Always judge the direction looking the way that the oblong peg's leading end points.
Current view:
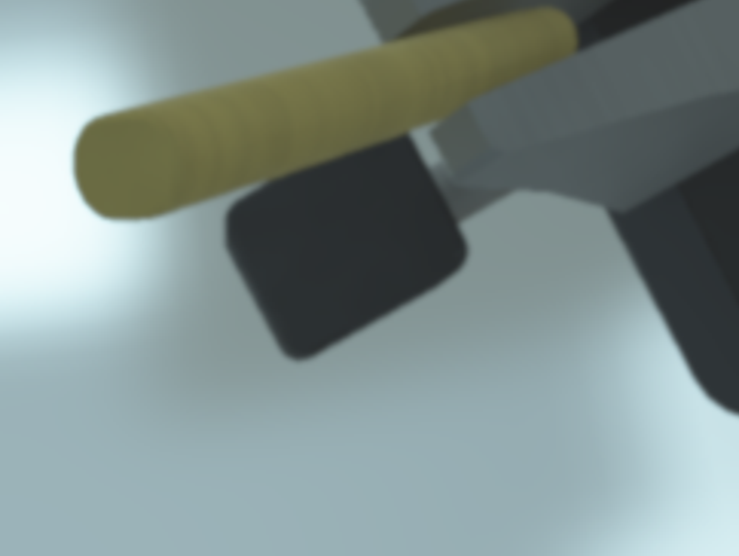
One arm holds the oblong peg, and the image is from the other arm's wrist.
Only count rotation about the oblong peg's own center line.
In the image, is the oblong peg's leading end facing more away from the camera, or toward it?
toward
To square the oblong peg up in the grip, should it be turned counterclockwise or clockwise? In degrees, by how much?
clockwise, 29 degrees
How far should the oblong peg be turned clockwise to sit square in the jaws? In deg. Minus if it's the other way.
29
